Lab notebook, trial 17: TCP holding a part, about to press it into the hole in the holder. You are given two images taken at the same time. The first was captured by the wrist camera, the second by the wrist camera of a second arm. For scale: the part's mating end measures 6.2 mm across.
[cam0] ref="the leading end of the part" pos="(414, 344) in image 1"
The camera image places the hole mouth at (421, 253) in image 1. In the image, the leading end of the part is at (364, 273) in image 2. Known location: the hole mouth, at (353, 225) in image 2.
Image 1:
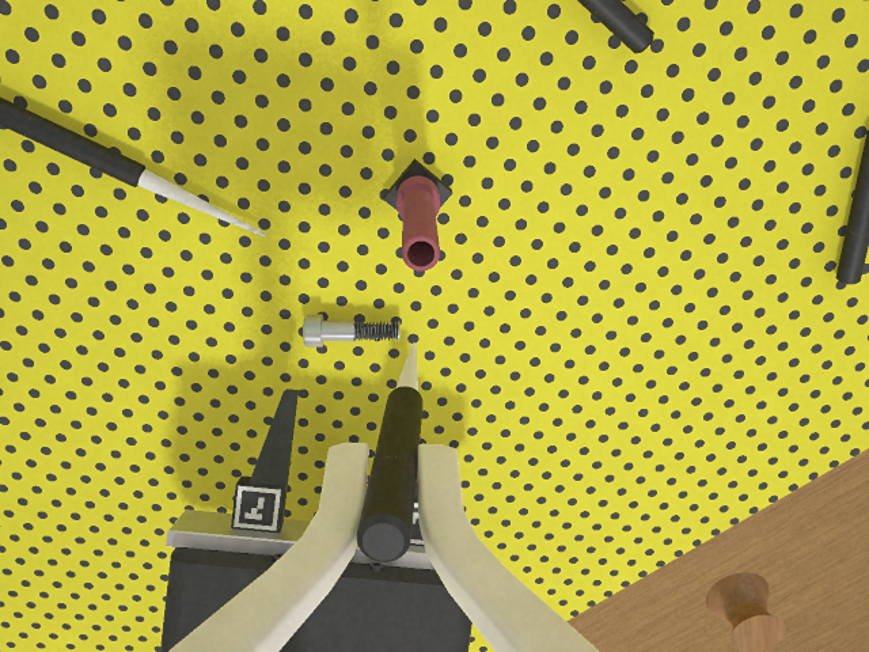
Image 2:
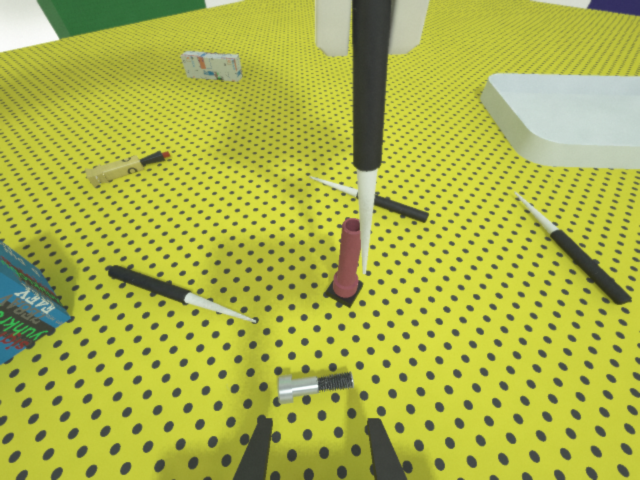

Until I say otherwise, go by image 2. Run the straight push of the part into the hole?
Not yet. Swing the part's back end 7° right and 10° towards the camera, pivoting on its tip. Move the part 7.9 mm left and 26.4 mm away from the camera. Then guide it straight in.
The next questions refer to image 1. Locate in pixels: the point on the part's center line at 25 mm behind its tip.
(409, 373)
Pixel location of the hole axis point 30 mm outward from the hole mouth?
(423, 299)
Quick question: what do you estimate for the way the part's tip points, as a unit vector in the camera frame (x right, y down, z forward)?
[0.02, -0.26, 0.96]
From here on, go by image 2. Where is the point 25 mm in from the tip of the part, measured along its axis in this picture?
(365, 221)
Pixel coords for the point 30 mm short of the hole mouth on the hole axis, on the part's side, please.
(361, 172)
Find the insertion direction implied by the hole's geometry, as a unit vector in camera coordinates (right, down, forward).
[-0.01, 0.64, 0.77]
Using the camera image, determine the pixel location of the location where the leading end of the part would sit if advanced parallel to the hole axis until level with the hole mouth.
(363, 275)
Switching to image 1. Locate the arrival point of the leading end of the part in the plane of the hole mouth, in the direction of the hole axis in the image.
(414, 341)
